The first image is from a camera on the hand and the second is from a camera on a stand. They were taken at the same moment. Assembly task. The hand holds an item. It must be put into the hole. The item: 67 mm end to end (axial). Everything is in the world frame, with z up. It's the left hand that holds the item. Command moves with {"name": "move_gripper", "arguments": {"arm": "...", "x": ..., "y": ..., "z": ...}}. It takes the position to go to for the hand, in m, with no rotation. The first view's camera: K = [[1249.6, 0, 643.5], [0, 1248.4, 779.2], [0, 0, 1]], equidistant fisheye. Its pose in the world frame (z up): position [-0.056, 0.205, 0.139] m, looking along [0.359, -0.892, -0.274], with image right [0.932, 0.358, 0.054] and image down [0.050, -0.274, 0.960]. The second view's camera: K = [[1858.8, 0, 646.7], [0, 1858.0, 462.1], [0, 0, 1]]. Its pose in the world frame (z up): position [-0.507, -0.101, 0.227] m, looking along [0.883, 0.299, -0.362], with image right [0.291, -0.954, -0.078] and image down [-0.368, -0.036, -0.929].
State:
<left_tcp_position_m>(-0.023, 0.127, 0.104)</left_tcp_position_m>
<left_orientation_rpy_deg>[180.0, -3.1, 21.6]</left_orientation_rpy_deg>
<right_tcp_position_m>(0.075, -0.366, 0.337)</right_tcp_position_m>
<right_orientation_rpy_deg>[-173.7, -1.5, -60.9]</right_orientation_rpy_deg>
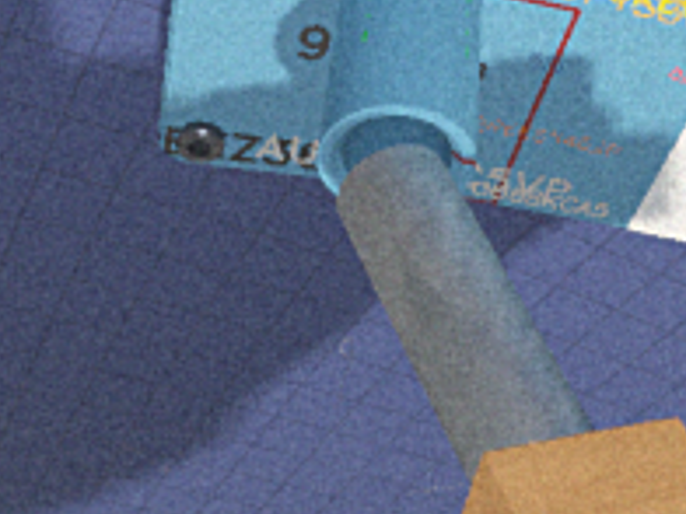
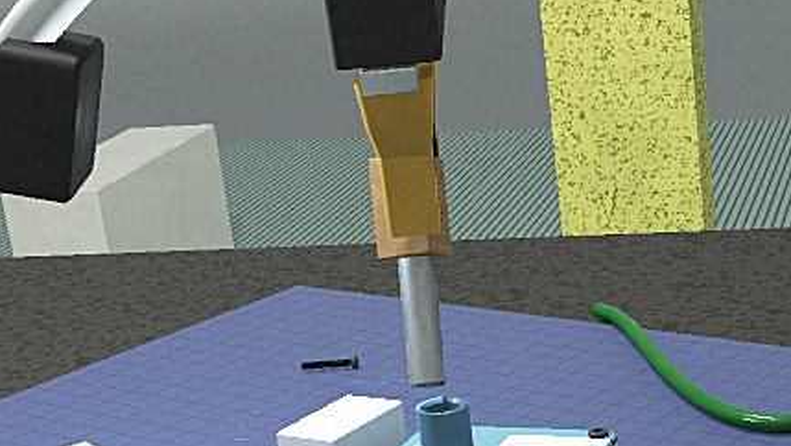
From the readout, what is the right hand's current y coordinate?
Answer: -0.366
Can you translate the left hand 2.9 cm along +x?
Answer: {"name": "move_gripper", "arguments": {"arm": "left", "x": 0.006, "y": 0.127, "z": 0.104}}
